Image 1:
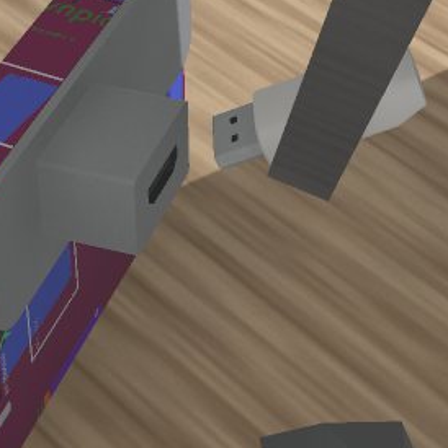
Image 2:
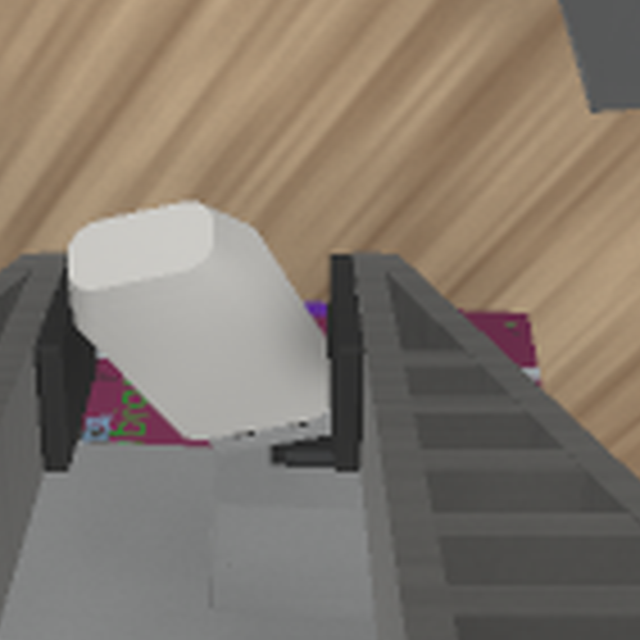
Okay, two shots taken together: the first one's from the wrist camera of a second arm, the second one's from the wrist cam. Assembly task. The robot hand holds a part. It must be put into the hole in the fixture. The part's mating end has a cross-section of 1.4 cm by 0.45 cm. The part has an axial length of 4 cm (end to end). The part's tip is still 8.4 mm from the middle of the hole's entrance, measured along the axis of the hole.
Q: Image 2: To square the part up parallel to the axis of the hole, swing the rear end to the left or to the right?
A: right

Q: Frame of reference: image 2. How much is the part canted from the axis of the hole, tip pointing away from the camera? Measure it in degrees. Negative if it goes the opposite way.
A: +24

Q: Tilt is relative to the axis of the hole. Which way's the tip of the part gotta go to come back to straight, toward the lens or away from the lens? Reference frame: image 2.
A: Toward

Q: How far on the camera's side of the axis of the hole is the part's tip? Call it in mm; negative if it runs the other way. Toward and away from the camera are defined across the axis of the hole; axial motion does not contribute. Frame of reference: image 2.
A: +5.1
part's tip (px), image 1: (217, 145)
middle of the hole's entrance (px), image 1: (163, 176)
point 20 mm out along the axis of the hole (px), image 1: (265, 198)
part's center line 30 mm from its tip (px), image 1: (368, 93)
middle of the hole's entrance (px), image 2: (333, 452)
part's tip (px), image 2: (281, 425)
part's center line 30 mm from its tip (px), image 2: (181, 298)
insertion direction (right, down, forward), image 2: [-0.06, 0.75, 0.65]
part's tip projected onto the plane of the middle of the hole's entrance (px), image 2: (277, 478)
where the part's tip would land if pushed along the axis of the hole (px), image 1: (175, 137)
